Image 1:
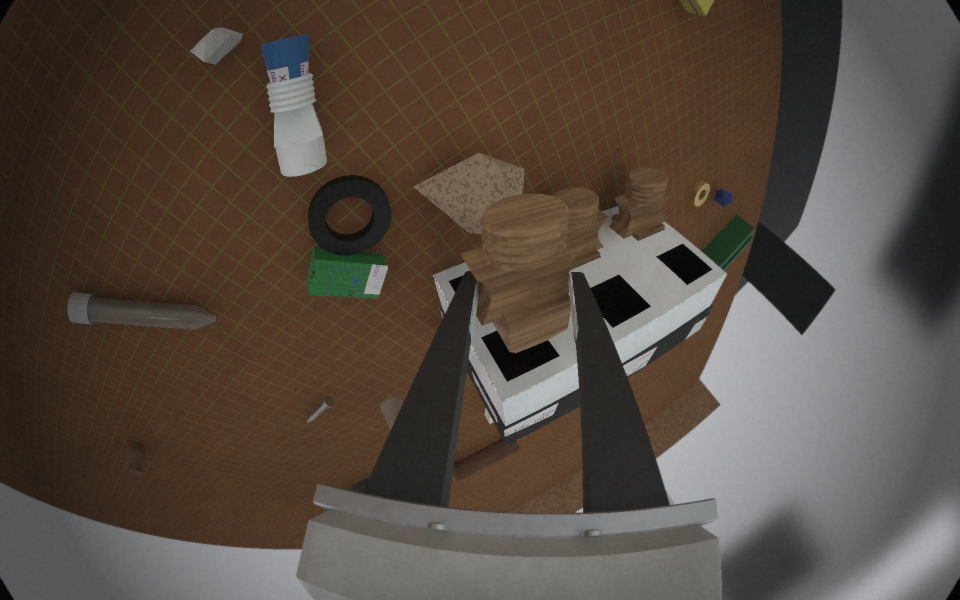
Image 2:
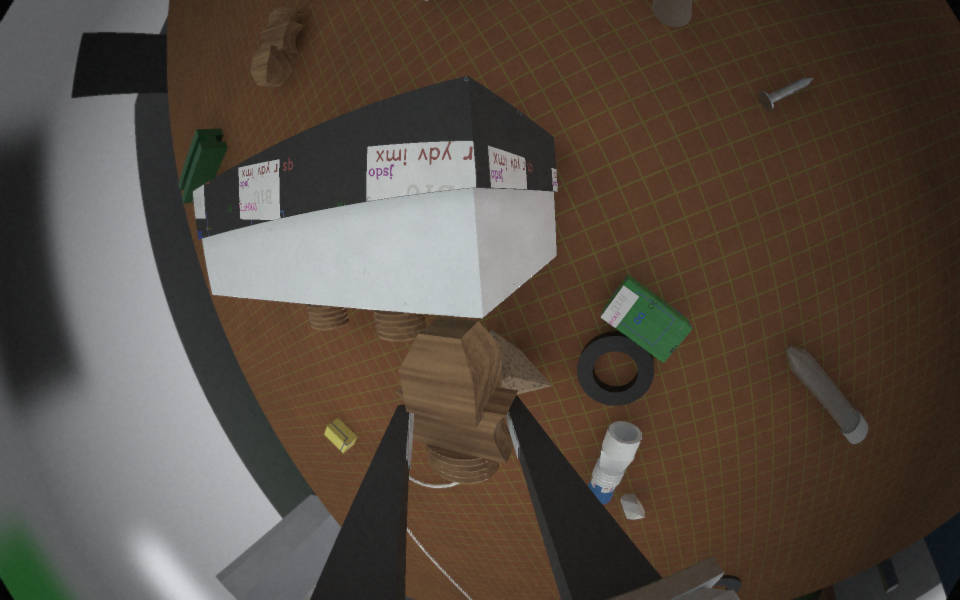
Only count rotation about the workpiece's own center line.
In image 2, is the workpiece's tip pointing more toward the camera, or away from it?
toward
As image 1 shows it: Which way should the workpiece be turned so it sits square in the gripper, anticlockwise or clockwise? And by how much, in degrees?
clockwise, 28 degrees
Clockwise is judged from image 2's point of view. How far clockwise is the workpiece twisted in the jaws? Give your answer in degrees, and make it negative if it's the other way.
28
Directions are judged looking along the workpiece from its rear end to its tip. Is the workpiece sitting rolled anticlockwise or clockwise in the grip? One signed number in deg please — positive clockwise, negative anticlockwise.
-28
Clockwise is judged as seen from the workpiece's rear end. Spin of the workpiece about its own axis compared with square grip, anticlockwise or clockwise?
anticlockwise
